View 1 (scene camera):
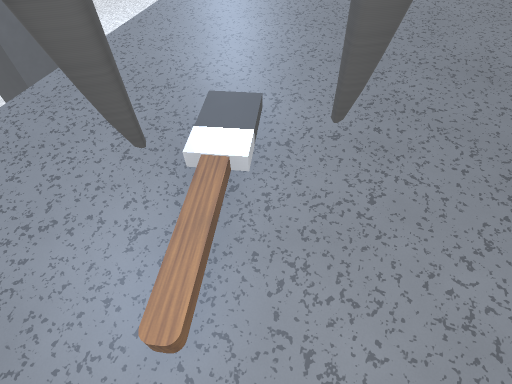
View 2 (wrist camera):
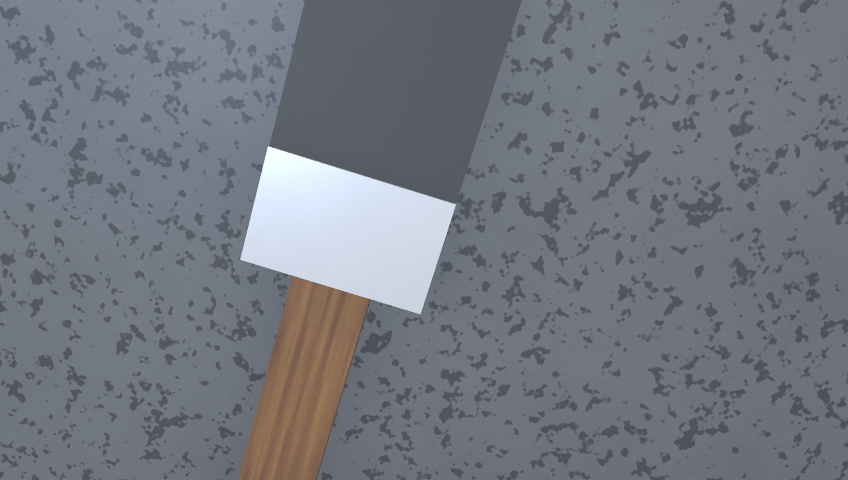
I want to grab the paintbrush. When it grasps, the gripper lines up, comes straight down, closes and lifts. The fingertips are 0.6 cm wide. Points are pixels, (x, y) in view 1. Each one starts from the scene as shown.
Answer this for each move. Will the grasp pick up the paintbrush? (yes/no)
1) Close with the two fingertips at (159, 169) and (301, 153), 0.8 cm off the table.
yes
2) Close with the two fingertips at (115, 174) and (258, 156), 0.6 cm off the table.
yes
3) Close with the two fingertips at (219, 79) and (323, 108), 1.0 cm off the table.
no
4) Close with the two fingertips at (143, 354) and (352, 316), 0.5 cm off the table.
no
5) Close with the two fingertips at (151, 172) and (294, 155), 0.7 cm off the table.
yes
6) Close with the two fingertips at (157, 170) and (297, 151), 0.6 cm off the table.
yes
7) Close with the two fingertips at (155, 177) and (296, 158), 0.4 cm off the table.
yes
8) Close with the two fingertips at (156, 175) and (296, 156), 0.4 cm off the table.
yes
